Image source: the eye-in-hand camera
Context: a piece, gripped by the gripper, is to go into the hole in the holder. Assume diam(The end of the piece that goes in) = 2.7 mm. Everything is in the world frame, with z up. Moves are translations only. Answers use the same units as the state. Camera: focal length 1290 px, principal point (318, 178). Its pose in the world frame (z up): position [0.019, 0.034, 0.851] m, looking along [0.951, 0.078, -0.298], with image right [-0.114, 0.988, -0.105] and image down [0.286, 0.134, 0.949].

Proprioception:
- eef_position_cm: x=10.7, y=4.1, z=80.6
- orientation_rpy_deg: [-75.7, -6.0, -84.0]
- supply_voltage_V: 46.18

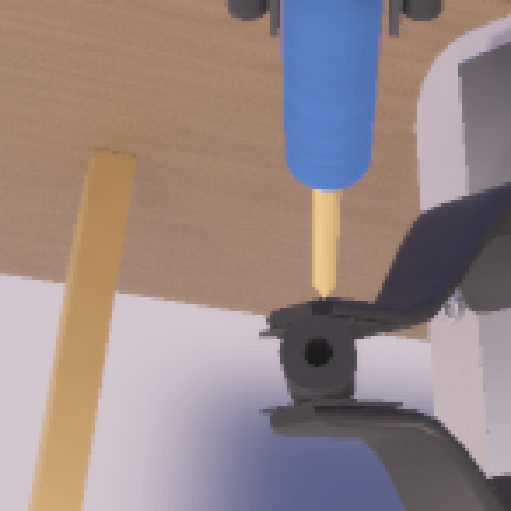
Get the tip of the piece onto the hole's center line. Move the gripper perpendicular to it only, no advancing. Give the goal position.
x=10.7, y=4.0, z=80.7
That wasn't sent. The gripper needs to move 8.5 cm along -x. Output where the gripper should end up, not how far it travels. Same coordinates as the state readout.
x=2.2, y=4.1, z=80.6
